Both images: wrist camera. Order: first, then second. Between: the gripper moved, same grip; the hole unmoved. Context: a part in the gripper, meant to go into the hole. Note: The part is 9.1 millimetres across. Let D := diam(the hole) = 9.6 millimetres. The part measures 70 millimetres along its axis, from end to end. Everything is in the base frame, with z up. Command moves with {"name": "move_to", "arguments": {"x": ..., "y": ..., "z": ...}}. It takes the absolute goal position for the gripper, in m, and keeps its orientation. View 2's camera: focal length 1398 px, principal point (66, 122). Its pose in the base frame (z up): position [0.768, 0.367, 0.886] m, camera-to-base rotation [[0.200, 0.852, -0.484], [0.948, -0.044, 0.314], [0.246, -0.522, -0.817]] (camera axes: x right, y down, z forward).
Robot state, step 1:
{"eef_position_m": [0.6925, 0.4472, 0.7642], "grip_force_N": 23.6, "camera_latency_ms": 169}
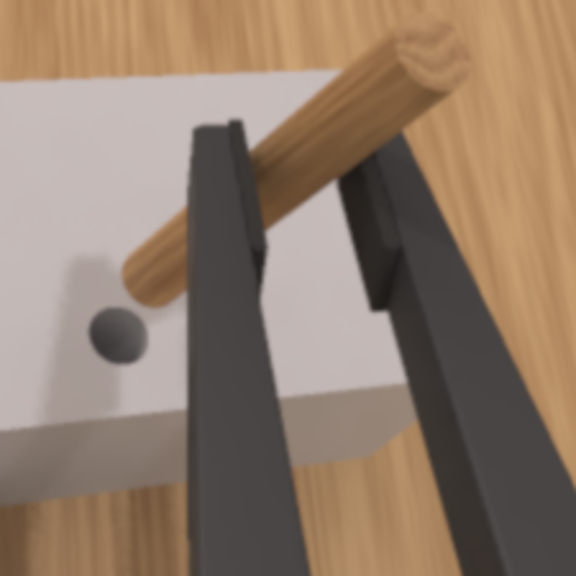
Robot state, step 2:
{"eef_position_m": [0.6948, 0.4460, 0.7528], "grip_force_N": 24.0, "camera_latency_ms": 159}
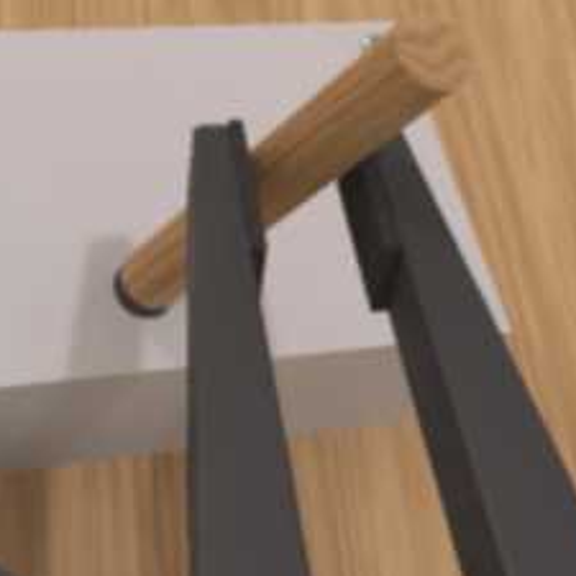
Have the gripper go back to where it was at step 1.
{"name": "move_to", "arguments": {"x": 0.6925, "y": 0.4472, "z": 0.7642}}
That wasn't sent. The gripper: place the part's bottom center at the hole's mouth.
{"name": "move_to", "arguments": {"x": 0.6948, "y": 0.4462, "z": 0.7492}}
